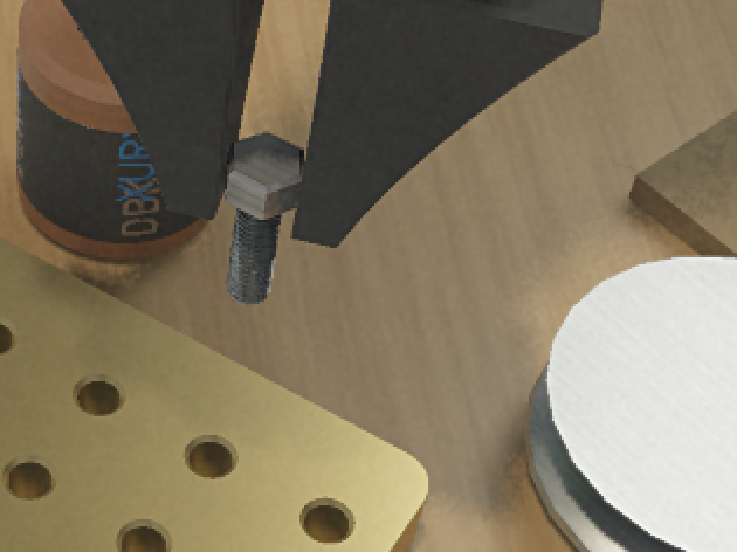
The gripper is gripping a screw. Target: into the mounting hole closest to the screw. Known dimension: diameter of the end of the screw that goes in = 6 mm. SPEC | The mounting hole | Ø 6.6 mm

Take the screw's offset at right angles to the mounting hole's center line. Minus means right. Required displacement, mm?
1.7 mm
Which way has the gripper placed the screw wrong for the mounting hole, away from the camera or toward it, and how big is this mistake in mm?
Toward the camera, 2.3 mm.
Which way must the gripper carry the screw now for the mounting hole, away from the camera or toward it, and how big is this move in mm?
Away from the camera, 2.3 mm.
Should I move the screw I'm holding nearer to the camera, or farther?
I should move it farther.
